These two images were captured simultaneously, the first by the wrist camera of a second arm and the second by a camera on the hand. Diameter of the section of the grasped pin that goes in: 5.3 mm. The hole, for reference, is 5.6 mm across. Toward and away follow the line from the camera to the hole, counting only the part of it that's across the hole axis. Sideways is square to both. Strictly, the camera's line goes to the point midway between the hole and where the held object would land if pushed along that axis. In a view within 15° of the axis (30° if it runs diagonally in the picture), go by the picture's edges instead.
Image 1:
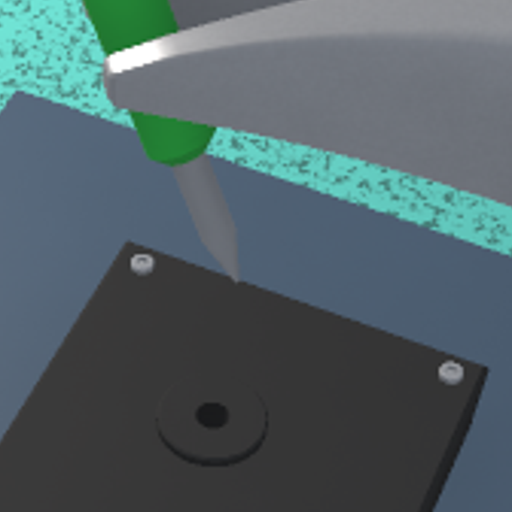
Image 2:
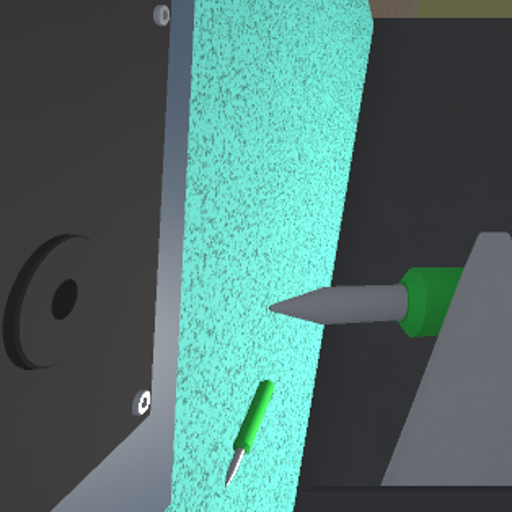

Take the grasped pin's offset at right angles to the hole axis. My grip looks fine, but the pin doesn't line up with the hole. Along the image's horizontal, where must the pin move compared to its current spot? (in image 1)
To the left of it.
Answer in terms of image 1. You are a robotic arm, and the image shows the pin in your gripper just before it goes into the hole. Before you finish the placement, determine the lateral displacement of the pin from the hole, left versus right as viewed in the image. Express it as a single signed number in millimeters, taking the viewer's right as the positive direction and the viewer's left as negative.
+1.4 mm
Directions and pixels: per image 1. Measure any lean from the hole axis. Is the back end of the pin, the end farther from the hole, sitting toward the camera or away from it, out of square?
Away from it
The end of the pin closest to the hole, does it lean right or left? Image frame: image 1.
It leans right.
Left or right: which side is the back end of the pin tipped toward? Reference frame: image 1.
Left
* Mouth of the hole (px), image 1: (212, 415)
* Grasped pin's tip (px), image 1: (237, 281)
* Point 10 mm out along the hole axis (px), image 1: (217, 375)
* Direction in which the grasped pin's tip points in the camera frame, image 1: [0.37, 0.73, 0.58]
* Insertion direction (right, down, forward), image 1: [-0.04, 0.51, 0.86]
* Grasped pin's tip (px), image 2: (269, 307)
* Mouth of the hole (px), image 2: (64, 299)
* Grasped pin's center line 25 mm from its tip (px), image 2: (422, 301)
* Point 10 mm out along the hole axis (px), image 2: (131, 299)
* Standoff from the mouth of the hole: 31.4 mm
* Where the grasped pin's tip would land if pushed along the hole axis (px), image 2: (59, 307)
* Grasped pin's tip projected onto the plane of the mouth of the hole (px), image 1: (221, 414)
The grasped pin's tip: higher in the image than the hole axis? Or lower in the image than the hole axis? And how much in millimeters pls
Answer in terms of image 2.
Lower, 1.2 mm
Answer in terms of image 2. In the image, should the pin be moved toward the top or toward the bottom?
Top
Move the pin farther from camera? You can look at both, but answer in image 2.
Yes
